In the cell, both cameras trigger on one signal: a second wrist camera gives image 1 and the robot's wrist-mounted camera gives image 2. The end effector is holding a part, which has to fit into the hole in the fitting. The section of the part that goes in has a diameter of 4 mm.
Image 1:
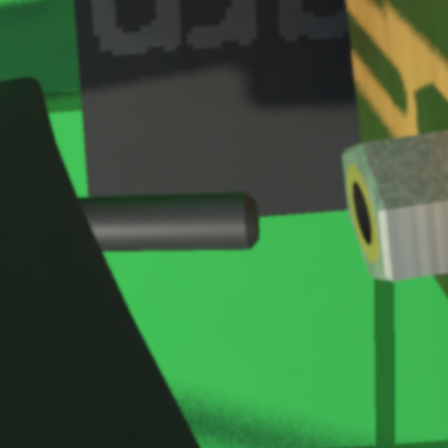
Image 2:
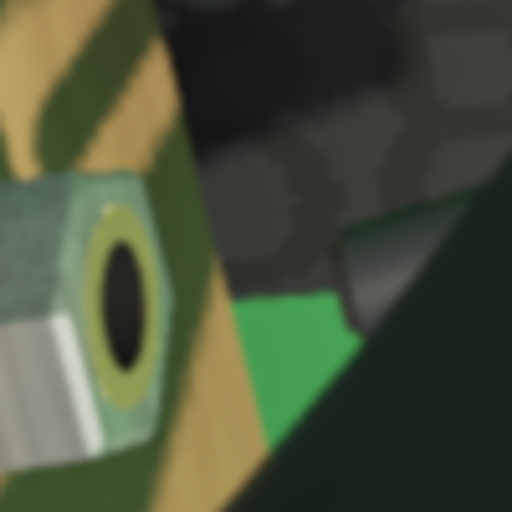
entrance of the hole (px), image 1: (362, 212)
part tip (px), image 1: (256, 220)
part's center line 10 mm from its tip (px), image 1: (120, 223)
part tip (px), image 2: (336, 290)
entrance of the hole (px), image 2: (123, 305)
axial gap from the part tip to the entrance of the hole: 8 mm
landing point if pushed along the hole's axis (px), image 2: (127, 322)
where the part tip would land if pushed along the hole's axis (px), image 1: (361, 204)
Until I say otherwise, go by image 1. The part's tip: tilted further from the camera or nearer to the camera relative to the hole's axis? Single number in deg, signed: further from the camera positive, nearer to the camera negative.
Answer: -15
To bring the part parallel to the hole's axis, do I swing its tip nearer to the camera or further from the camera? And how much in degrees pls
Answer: 15 degrees further
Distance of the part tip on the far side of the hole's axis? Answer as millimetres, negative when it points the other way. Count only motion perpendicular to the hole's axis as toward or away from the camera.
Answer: 0
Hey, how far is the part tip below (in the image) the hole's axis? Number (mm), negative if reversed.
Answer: -1
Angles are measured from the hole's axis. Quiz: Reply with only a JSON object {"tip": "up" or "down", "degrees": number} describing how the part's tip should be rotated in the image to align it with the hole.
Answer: {"tip": "up", "degrees": 7}
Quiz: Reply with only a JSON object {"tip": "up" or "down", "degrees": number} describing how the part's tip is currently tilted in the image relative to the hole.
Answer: {"tip": "down", "degrees": 7}
